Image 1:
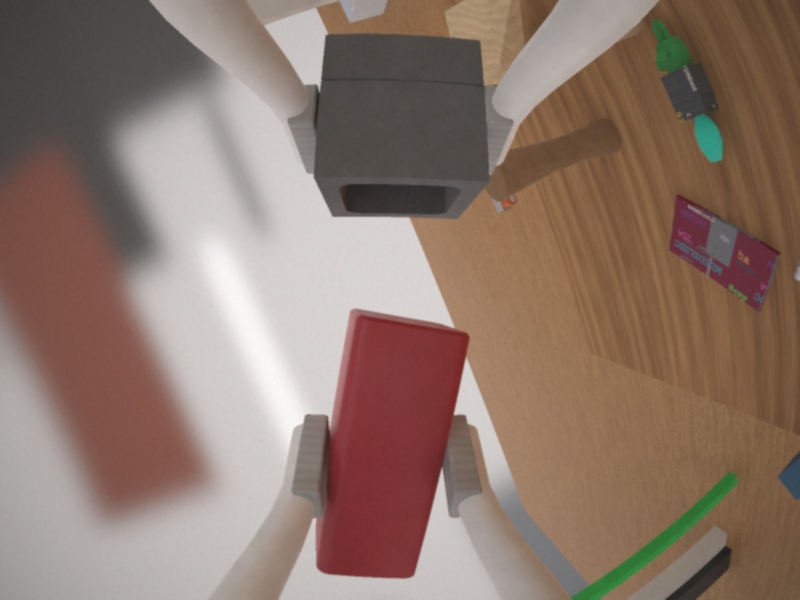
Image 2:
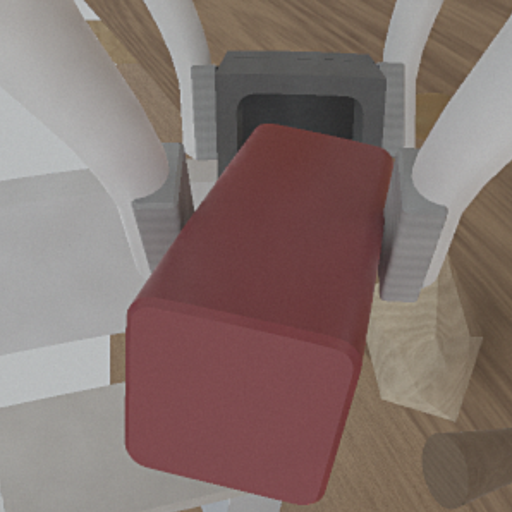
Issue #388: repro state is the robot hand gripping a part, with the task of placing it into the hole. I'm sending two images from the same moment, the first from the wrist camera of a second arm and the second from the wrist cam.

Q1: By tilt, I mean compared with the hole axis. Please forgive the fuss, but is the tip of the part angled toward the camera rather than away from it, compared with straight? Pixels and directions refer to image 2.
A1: Yes
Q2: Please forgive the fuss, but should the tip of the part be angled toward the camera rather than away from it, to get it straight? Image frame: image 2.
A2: No
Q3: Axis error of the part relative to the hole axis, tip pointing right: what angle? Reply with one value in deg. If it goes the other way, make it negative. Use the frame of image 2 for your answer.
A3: +10
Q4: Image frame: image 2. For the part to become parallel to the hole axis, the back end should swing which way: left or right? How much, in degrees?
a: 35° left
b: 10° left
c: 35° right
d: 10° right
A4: d
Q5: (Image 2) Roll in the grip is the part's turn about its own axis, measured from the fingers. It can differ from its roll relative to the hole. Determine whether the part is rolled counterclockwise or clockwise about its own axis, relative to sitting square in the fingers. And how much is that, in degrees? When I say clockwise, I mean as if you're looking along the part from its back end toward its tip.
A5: clockwise, 8°
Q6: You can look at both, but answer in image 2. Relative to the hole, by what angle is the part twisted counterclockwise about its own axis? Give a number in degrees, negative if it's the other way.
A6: -8
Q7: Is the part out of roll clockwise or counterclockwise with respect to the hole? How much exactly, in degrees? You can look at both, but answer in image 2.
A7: clockwise, 8°
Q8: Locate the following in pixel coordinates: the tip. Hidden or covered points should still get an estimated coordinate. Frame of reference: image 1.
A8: (406, 319)
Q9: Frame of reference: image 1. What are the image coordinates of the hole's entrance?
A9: (398, 200)
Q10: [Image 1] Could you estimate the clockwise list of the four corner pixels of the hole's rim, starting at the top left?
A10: (337, 183), (464, 186), (444, 215), (346, 213)
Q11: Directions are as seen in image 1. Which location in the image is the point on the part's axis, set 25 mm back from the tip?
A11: (386, 424)
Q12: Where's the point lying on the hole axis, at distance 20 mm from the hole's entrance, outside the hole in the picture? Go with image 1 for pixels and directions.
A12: (397, 286)
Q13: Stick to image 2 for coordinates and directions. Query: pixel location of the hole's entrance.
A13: (299, 152)
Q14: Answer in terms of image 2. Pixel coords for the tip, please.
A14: (313, 196)
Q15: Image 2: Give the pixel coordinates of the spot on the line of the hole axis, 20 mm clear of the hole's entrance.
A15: (301, 182)
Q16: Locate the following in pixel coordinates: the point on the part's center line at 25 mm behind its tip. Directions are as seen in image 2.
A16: (289, 258)
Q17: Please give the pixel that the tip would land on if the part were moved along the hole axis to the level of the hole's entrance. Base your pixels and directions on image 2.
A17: (309, 153)
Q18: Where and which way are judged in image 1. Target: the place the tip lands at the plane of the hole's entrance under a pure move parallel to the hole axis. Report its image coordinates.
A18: (407, 201)
